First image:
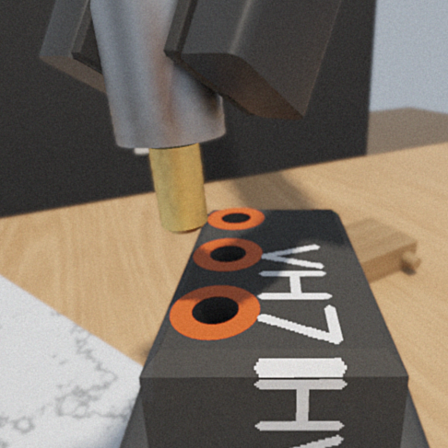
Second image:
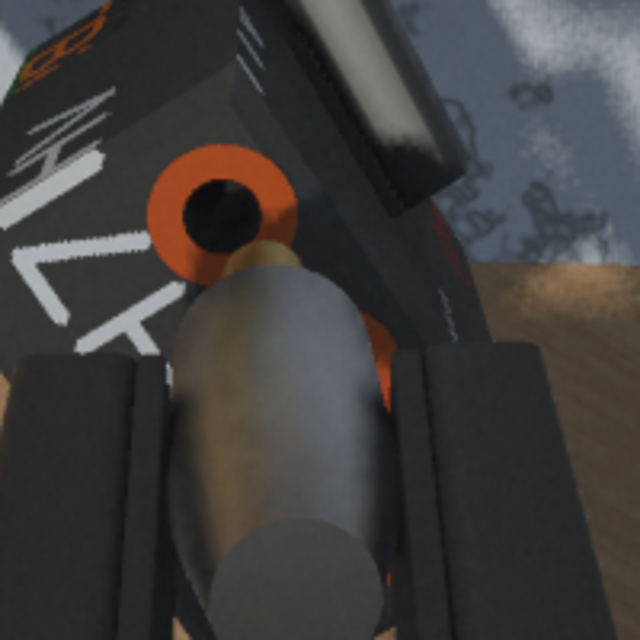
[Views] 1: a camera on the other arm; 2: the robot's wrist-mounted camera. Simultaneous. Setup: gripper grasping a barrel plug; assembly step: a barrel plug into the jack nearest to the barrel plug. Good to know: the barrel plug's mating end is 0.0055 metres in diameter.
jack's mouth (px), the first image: x=215, y=310
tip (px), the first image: x=185, y=227
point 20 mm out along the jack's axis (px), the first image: x=206, y=155
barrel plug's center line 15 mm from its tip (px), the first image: x=167, y=99
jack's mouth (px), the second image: x=222, y=216
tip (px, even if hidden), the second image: x=262, y=275
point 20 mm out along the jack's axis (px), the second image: x=212, y=365
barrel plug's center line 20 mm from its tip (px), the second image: x=280, y=450
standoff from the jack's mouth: 11.0 mm
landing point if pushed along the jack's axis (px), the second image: x=263, y=203
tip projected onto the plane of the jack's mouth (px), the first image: x=192, y=306
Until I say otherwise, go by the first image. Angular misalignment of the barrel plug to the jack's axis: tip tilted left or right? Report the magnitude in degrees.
3° right
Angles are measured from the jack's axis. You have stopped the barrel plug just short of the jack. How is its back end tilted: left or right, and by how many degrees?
Left, 3°
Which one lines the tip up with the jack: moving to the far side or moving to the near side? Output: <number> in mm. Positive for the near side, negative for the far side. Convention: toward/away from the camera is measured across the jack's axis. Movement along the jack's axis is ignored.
1.4
